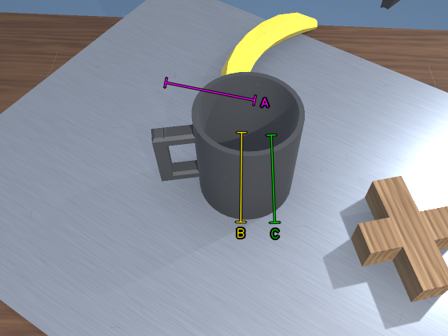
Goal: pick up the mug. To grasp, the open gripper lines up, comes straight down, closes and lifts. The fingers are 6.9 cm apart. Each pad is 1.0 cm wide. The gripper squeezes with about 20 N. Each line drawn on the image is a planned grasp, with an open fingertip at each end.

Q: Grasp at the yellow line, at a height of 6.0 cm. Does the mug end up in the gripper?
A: Yes.
